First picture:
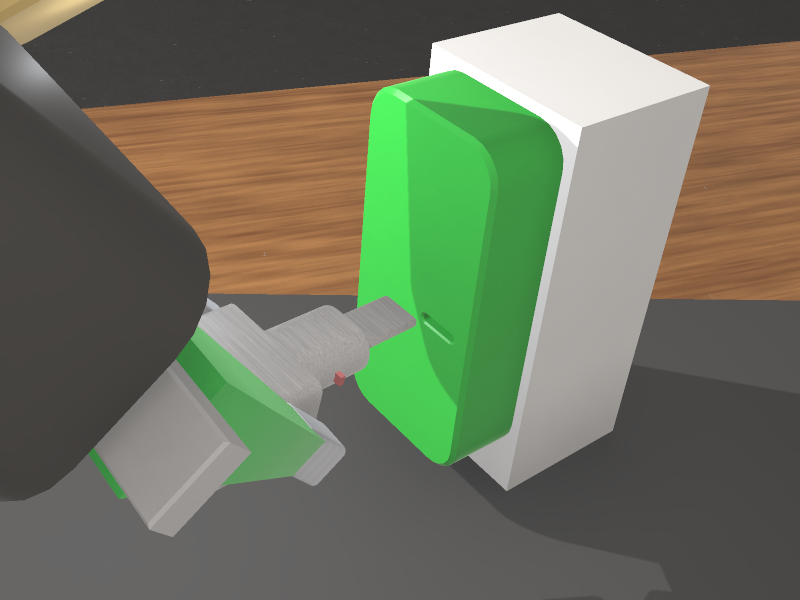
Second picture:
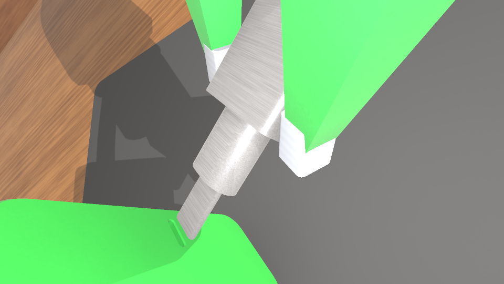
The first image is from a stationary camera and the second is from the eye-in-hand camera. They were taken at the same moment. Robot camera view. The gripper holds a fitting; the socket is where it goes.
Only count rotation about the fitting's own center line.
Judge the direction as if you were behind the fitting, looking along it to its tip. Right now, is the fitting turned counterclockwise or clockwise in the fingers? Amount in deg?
Clockwise, 2 degrees
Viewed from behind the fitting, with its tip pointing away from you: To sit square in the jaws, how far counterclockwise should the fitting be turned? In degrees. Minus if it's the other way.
2
